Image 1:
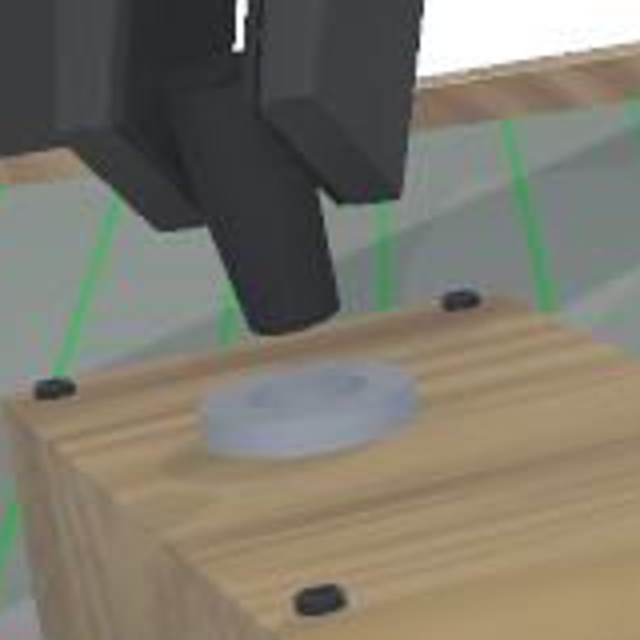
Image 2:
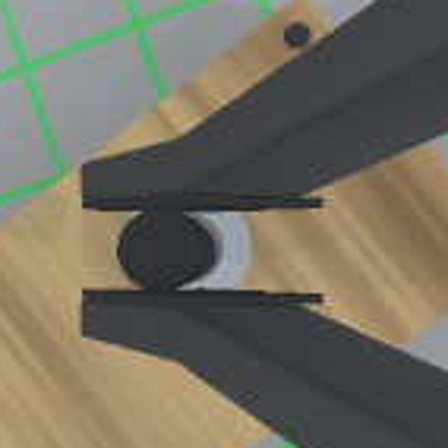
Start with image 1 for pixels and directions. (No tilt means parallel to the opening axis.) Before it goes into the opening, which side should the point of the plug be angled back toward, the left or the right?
It should be angled back toward the left.

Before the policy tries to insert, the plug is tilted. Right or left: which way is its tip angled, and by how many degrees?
Right, 7 degrees

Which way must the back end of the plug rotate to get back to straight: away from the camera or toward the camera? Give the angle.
Away from the camera, 7°

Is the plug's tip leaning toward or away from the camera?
It's leaning away from the camera.

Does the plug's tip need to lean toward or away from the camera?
It needs to lean toward the camera.
